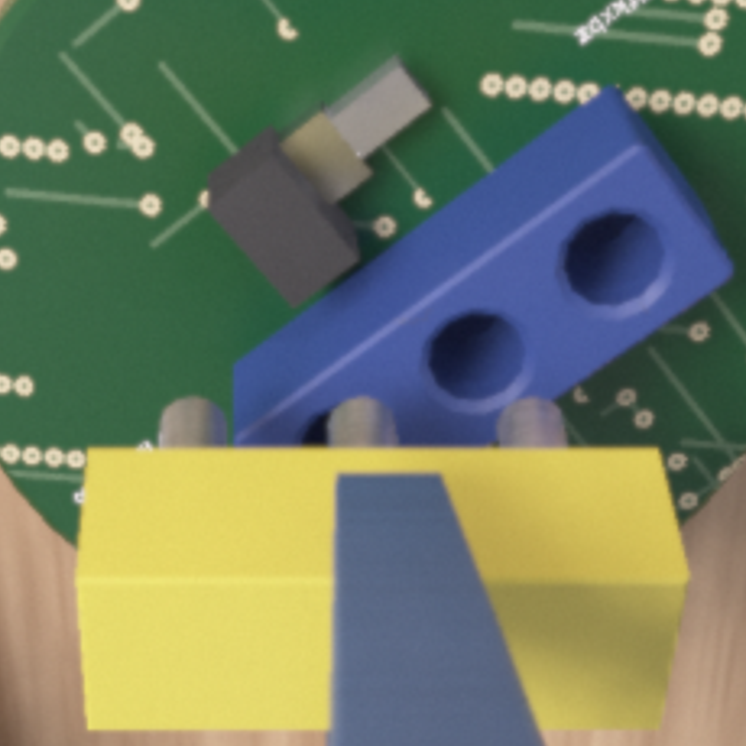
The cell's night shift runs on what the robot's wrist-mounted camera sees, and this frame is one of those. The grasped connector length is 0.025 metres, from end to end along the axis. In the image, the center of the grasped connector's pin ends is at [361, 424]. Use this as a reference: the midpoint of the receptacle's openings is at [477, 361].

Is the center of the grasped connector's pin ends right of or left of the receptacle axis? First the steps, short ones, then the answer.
Leading end at [361, 424], receptacle at [477, 361]
Gap along the axis ≈ 5.9 mm
Pushed straight in, it lands at [357, 386]
Its miss has a component of 123.1 px left
Scale that way ≈ 13.69 px/mm
Offset = 123.1 / 13.69 = 9.0 mm
=> Left

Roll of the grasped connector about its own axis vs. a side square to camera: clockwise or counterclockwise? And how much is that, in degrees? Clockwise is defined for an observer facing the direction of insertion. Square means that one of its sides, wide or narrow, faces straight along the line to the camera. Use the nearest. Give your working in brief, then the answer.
Across its leading end, its midline runs from [163, 424] to [560, 424]
Square to the camera, that would run from [165, 440] to [561, 408]
So it's rolled about 6° clockwise
=> 6° clockwise

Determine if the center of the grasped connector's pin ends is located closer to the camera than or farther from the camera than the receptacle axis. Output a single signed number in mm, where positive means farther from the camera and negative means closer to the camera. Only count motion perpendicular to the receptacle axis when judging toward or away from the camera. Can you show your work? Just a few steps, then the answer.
Leading end at [361, 424], receptacle at [477, 361]
Gap along the axis ≈ 5.9 mm
Pushed straight in, it lands at [357, 386]
Its miss has a component of 1.7 px farther from the camera
Scale that way ≈ 12.21 px/mm
Offset = 1.7 / 12.21 = 0.1 mm
=> 0.1

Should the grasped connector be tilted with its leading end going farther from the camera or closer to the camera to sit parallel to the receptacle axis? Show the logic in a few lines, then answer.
If it were straight, the grasped connector would be seen about 28° from end-on
It's seen about 36° from end-on
Its back end leans 36 - 28 = 8° farther from the camera, so its leading end points closer to the camera
=> Farther

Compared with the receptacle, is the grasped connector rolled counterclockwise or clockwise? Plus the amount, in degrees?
39° clockwise

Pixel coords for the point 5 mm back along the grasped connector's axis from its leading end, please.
[364, 466]

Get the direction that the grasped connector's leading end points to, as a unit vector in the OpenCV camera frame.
[0.00, -0.69, 0.73]

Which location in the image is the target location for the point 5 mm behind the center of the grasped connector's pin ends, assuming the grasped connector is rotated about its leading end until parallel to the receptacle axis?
[365, 458]
